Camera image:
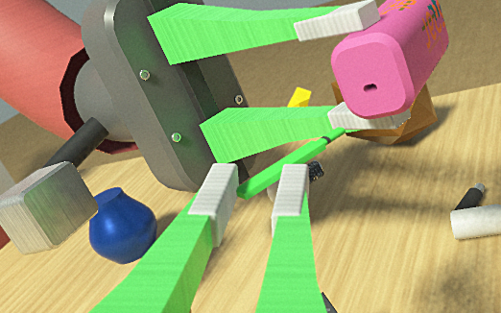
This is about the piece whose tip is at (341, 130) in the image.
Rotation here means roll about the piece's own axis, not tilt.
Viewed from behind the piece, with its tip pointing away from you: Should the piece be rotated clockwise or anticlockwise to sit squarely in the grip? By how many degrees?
clockwise, 28°

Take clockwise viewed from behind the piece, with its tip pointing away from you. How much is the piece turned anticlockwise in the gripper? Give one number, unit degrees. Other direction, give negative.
28

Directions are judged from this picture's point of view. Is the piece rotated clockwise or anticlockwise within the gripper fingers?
anticlockwise
